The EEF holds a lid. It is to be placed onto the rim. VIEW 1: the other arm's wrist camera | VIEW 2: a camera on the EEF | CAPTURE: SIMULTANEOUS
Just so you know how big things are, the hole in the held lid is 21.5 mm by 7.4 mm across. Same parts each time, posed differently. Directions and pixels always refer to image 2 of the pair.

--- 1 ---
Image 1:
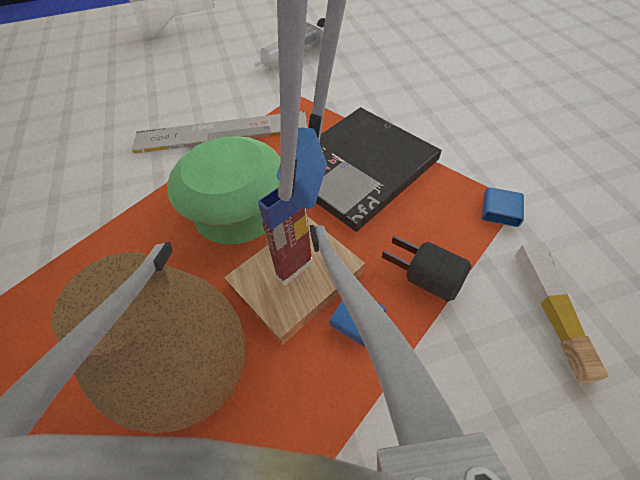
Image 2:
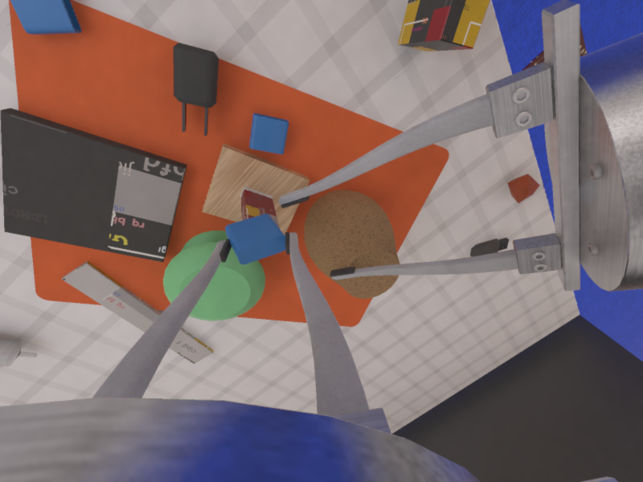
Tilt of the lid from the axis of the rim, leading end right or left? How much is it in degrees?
left, 16°
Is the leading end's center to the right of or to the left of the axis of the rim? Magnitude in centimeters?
left, 0.64 cm
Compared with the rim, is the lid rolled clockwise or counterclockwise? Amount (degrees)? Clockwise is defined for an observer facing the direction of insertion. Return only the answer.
counterclockwise, 29°
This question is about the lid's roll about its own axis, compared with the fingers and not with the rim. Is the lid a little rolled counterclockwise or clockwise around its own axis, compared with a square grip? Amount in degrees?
clockwise, 2°
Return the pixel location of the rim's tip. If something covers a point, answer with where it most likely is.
(262, 241)
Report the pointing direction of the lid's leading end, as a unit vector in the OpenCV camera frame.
[-0.48, -0.54, 0.69]

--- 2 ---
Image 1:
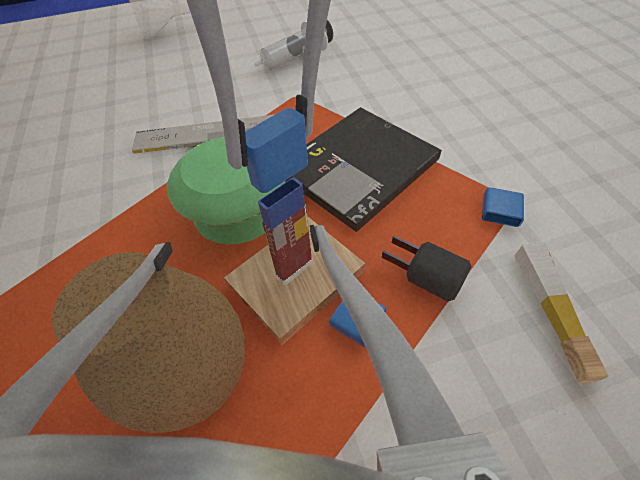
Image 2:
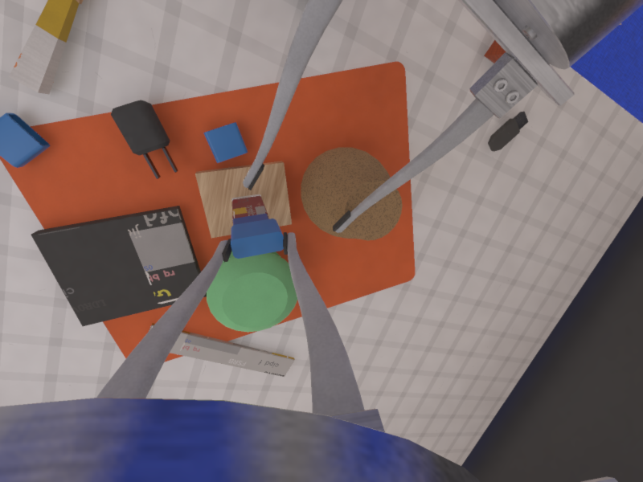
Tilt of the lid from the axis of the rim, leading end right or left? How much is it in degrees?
0°
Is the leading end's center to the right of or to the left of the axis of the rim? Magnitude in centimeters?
right, 0.13 cm
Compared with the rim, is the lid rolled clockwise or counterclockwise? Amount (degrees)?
0°
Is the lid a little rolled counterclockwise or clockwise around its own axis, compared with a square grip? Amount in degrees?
0°
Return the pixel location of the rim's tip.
(252, 228)
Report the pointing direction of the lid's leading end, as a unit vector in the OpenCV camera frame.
[-0.27, -0.35, 0.90]

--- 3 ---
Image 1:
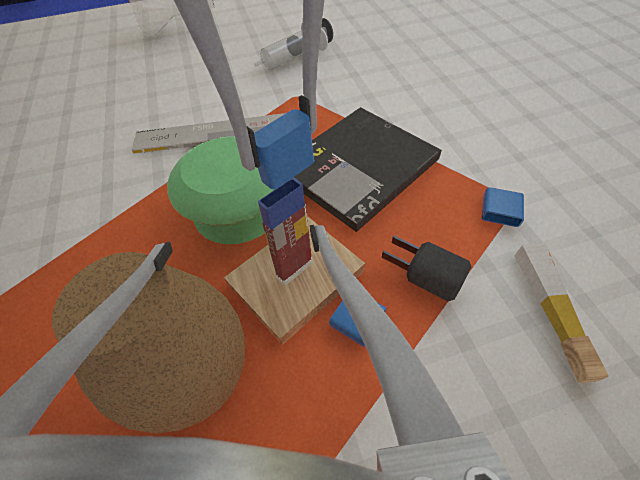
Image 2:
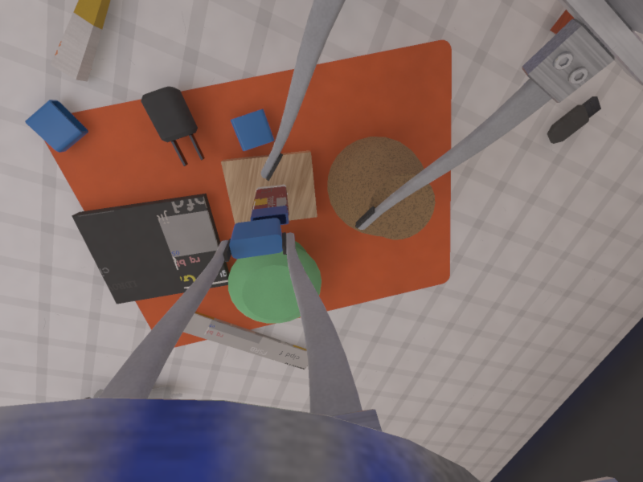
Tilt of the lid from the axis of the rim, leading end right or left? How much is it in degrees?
left, 2°
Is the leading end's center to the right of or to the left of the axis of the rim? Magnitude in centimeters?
left, 0.57 cm
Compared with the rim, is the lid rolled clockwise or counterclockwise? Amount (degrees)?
0°
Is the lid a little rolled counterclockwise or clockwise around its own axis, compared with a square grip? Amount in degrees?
0°
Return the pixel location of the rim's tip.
(269, 220)
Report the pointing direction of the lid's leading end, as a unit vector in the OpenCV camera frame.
[-0.17, -0.42, 0.89]
